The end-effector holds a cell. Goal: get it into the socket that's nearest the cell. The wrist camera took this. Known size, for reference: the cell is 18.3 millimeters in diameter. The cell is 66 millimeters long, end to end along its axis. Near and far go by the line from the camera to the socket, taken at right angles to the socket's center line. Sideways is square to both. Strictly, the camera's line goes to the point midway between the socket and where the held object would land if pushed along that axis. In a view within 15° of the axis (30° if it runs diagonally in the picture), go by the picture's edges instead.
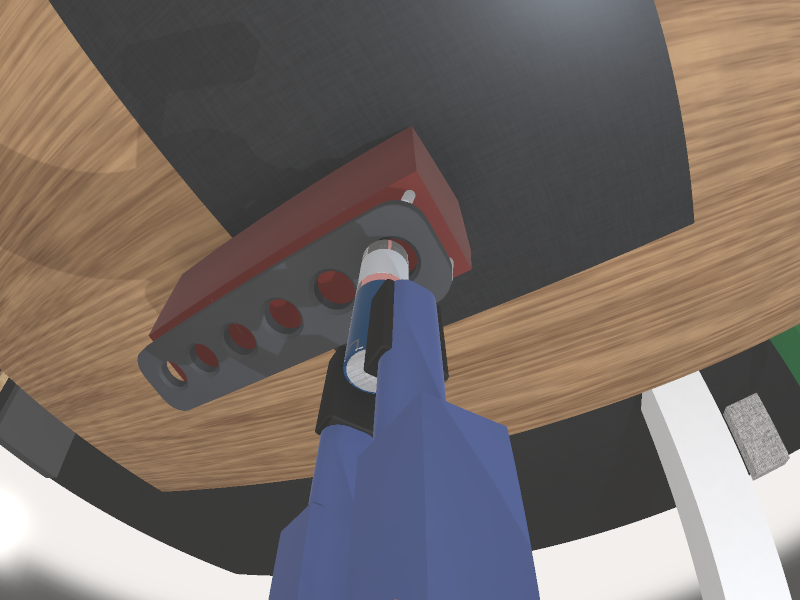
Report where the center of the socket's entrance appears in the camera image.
(393, 262)
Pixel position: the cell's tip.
(385, 259)
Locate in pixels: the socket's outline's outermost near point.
(401, 242)
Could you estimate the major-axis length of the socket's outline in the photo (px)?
46 px
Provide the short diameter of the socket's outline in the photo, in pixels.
42 px
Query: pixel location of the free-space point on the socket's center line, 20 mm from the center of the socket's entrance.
(385, 283)
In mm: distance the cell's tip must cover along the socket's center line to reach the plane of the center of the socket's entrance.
2 mm
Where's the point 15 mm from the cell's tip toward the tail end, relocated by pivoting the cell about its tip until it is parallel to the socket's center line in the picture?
(378, 274)
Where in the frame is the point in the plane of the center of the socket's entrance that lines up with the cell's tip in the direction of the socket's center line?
(386, 257)
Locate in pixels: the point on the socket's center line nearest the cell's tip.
(392, 264)
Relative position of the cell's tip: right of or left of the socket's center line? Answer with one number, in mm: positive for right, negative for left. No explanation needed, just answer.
-3
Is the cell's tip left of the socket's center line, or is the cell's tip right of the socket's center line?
Left
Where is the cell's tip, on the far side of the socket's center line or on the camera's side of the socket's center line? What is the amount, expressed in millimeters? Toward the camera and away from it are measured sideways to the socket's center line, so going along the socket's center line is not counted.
Camera's side, 1 mm
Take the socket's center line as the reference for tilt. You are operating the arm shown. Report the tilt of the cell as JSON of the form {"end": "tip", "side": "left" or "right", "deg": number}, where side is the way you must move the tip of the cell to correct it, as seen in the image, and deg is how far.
{"end": "tip", "side": "right", "deg": 9}
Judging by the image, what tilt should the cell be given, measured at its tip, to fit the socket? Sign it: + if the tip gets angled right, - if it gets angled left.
9°
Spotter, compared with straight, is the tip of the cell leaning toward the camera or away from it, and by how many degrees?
Toward the camera, 3°
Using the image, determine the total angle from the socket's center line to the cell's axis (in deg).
9 deg
